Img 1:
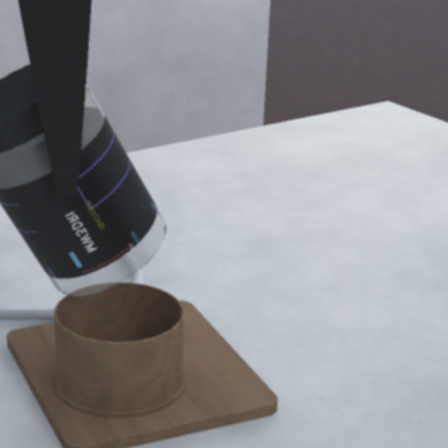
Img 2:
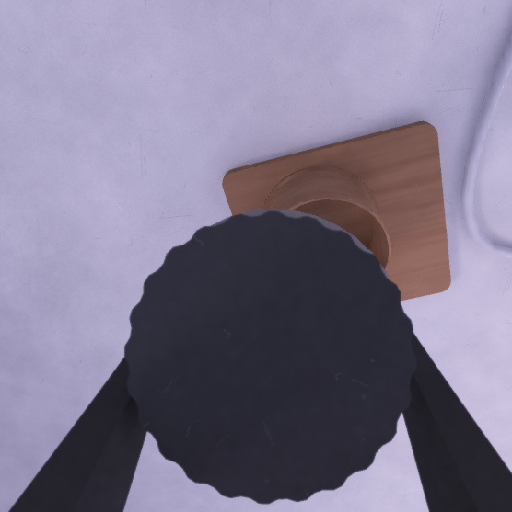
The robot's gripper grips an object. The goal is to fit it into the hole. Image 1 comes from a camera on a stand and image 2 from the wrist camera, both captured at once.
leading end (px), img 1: x=111, y=255
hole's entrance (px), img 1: x=119, y=310
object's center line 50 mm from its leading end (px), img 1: x=57, y=167
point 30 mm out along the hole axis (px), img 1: x=119, y=255
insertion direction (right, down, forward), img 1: [-0.02, 0.91, 0.42]
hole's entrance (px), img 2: x=326, y=257
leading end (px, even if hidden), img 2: x=286, y=295
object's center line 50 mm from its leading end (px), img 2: x=279, y=318
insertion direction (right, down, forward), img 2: [-0.01, -0.46, 0.89]
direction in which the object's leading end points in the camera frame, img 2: [0.03, 0.01, 1.00]
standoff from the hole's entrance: 39.4 mm
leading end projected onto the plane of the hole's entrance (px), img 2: x=285, y=247
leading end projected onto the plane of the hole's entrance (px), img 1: x=111, y=331

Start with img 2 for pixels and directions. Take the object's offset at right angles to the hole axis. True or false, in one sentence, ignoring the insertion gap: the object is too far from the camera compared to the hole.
False, it is not too far from the camera.

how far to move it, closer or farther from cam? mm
farther, 7.6 mm

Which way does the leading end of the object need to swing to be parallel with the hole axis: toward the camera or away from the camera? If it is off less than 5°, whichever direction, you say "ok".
toward

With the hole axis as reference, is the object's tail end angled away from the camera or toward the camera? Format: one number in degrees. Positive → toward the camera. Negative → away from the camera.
28.1

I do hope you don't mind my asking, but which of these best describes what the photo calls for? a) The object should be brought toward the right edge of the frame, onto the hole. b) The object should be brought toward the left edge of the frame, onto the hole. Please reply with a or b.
a

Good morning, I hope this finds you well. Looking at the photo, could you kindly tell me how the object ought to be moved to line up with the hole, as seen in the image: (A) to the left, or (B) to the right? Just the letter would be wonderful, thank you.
B

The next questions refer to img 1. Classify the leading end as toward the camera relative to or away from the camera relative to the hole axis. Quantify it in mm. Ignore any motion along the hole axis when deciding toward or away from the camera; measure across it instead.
toward, 20.4 mm

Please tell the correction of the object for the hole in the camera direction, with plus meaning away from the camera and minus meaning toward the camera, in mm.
+20.4 mm
